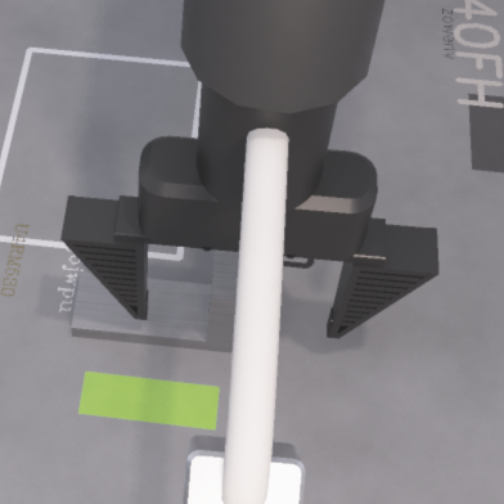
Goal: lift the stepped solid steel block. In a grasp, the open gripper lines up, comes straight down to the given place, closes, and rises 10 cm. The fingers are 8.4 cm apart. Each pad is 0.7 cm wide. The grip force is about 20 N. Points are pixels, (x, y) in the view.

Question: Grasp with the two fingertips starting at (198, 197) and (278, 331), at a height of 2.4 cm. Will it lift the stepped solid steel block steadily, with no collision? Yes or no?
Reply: No
